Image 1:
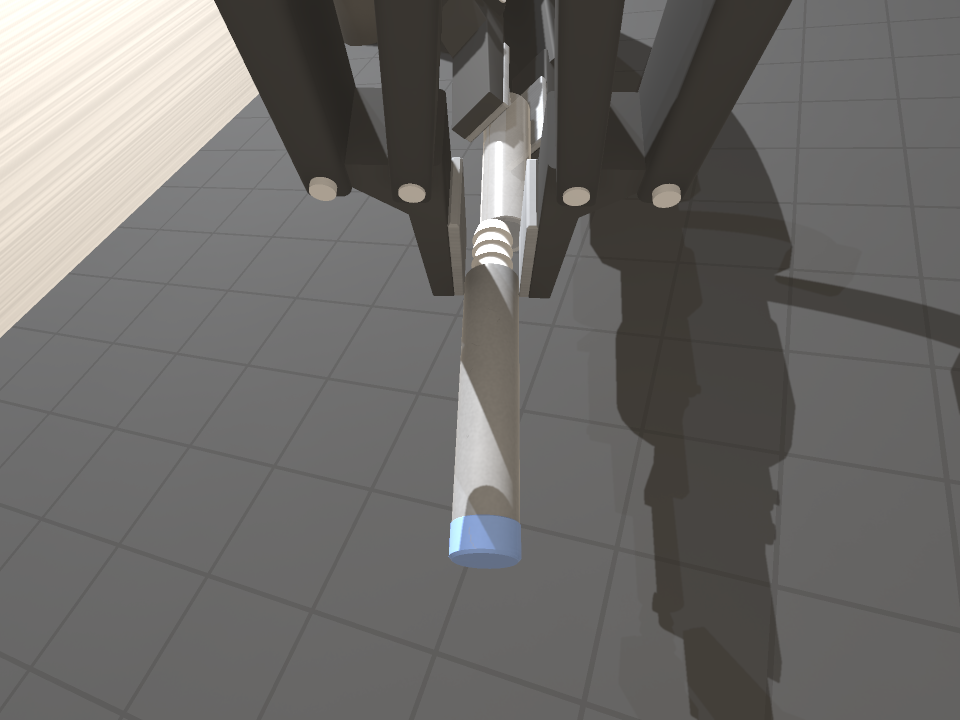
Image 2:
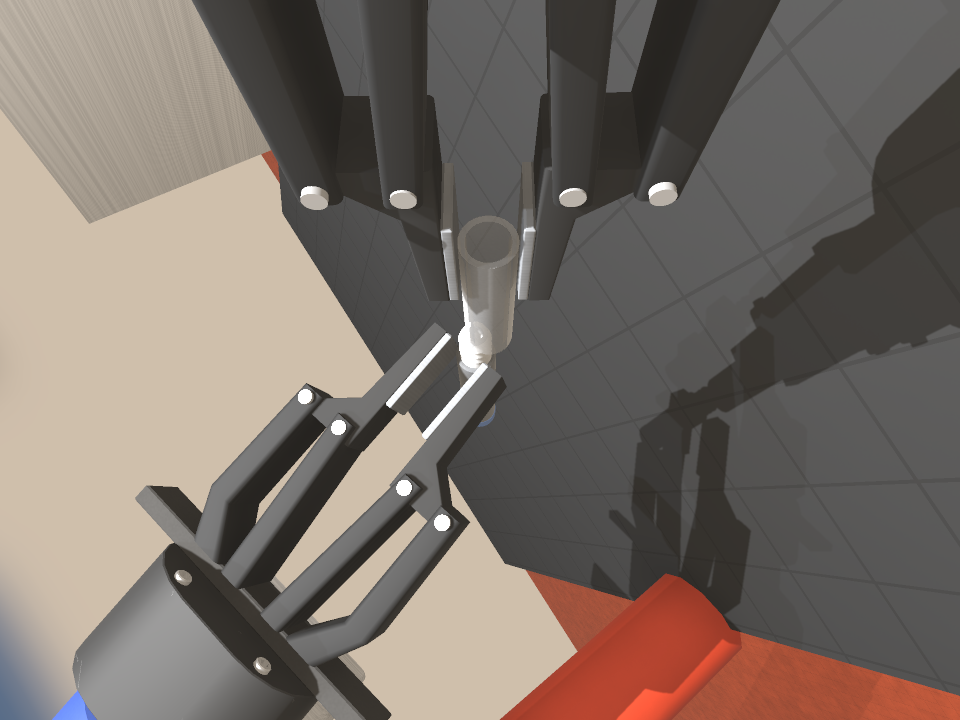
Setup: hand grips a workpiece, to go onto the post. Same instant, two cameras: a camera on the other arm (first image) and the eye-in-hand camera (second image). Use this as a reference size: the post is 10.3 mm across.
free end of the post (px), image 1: (493, 230)
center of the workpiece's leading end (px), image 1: (506, 235)
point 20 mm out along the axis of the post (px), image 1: (494, 176)
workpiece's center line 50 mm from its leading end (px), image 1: (507, 113)
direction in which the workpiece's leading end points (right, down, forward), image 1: [-0.03, 0.85, -0.52]
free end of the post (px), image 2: (474, 333)
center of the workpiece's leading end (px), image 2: (489, 333)
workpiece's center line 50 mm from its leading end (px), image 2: (488, 242)
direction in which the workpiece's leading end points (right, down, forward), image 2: [0.02, 0.37, 0.93]
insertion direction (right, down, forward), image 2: [0.02, 0.37, 0.93]
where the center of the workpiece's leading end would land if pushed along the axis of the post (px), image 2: (489, 334)
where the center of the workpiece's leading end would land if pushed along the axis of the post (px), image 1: (506, 237)
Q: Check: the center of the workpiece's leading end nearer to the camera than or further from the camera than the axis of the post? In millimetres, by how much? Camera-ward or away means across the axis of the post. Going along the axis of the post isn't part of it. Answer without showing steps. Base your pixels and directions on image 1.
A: further, 3 mm
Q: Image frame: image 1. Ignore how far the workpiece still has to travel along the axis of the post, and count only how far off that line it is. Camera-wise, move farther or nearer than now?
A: Nearer
